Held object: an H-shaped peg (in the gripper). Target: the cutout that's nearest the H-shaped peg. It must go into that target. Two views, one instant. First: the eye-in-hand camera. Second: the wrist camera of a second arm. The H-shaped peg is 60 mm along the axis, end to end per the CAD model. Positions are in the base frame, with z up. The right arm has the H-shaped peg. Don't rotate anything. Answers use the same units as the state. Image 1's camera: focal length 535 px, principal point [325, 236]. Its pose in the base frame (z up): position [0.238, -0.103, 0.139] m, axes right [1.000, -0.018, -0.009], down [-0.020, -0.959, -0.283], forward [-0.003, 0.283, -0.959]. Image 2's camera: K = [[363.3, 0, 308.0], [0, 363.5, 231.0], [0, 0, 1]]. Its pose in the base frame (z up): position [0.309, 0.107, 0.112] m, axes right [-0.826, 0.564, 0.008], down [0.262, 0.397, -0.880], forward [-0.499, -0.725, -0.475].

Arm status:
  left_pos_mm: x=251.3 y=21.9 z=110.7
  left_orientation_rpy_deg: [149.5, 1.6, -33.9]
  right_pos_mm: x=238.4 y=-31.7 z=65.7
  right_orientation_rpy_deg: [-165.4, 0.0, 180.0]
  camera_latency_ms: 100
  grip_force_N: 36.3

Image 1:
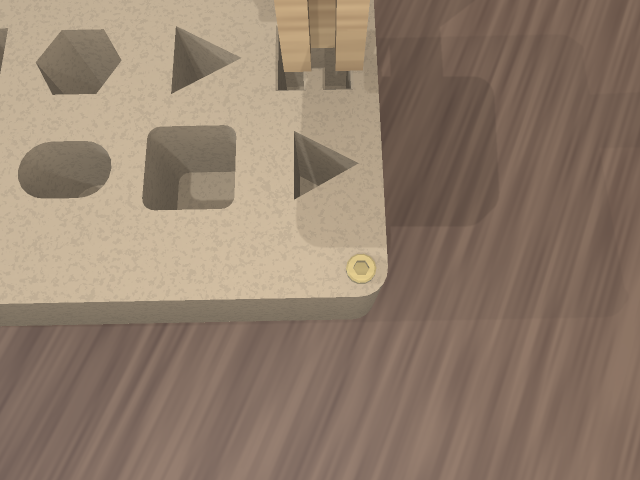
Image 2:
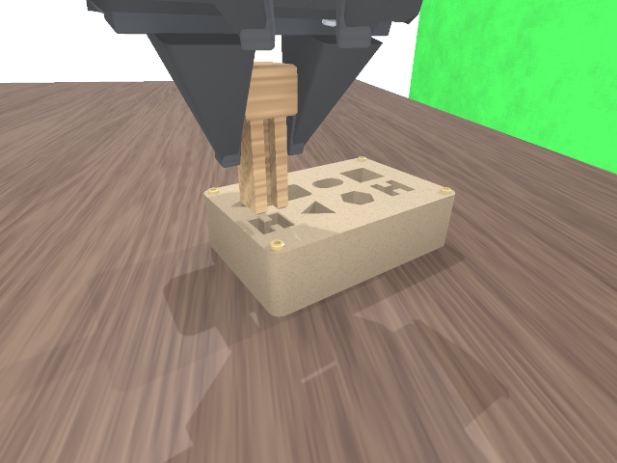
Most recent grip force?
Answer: 36.3 N
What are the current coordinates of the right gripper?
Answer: x=238.4 y=-31.7 z=65.7
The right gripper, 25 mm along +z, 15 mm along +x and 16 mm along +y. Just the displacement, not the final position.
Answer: x=15.0 y=16.0 z=25.0
